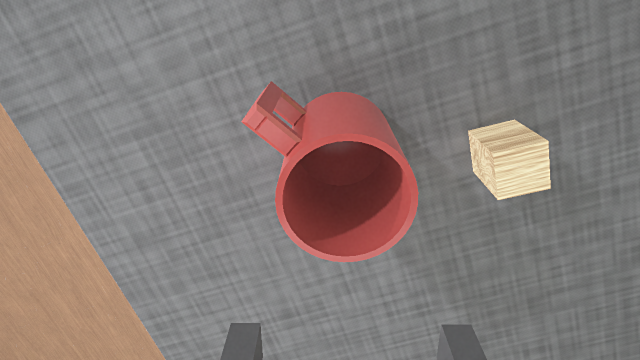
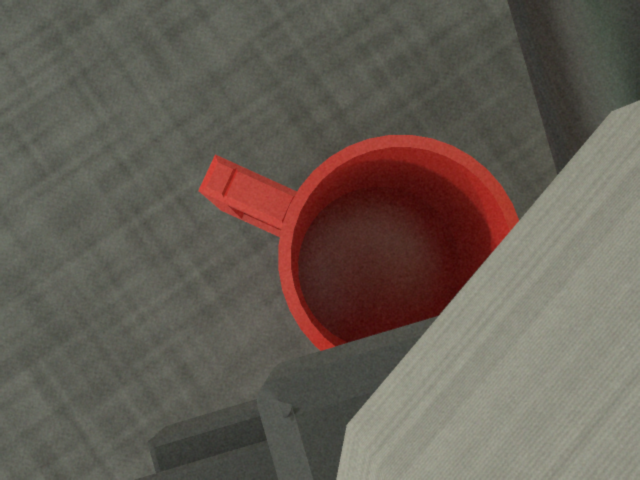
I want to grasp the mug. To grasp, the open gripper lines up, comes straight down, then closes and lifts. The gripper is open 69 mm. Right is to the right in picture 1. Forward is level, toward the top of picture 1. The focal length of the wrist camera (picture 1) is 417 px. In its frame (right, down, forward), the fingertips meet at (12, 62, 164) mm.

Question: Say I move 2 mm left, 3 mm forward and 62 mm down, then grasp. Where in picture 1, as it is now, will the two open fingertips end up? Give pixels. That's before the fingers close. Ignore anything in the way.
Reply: (274, 244) and (405, 245)

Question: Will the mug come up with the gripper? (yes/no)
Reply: no
